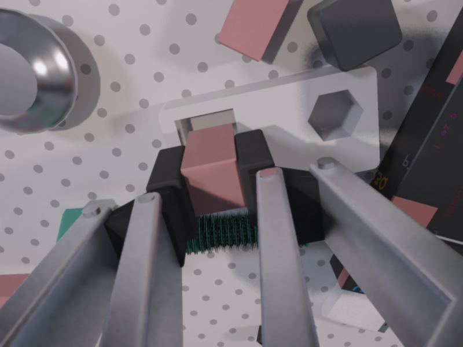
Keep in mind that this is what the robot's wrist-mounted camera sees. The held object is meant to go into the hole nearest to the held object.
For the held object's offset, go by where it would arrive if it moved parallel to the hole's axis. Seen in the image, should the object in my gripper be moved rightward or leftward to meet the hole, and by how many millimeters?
Leftward, 2.0 mm
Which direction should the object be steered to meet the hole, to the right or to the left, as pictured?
It should be steered to the left.
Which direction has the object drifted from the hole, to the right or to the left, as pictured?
It has drifted to the right.
